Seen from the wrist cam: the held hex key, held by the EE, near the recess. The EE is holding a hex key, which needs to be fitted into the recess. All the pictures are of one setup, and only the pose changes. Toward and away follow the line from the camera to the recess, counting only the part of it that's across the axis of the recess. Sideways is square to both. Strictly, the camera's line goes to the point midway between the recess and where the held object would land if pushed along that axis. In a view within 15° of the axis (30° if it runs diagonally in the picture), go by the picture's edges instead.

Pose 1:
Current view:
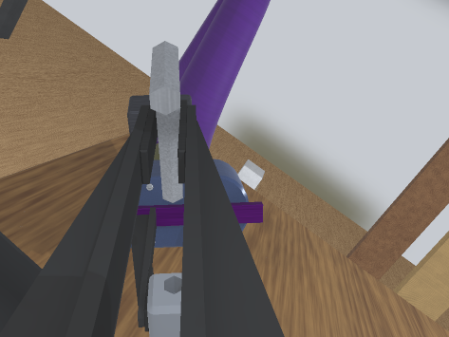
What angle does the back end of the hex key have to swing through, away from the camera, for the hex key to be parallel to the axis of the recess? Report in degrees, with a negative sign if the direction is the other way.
11
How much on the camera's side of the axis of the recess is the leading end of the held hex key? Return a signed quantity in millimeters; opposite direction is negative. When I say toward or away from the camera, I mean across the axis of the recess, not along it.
-4.2
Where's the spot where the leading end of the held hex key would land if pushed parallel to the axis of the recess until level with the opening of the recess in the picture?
(175, 277)
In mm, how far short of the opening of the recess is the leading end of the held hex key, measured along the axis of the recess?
47.6 mm

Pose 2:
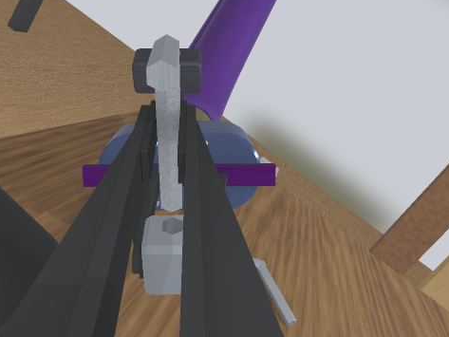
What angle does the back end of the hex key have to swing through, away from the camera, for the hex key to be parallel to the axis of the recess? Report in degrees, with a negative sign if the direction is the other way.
0
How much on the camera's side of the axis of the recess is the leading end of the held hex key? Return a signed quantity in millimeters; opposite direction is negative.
0.0
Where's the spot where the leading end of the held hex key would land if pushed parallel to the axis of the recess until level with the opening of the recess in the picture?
(172, 225)
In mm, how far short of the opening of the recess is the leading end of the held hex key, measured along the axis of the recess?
10.5 mm

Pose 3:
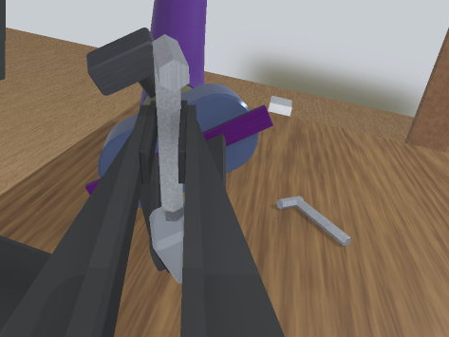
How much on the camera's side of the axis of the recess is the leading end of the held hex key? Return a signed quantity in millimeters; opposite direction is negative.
-1.7
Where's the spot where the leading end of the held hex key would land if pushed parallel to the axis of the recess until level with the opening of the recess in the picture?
(174, 209)
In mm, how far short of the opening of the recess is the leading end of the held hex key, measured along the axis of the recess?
2.4 mm

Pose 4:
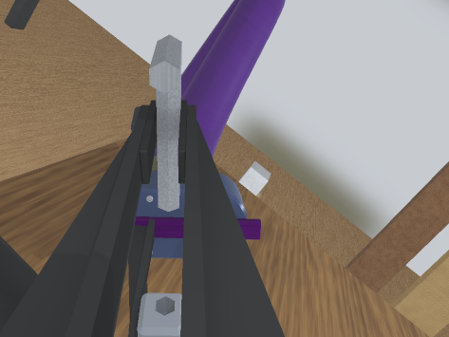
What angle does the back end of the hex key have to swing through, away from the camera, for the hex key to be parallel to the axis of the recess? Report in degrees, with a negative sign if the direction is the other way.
0
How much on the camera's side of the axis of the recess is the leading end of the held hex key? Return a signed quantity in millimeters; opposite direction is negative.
-0.1
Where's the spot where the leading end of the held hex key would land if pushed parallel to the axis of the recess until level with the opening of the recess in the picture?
(169, 305)
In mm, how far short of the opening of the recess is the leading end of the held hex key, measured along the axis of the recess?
59.4 mm
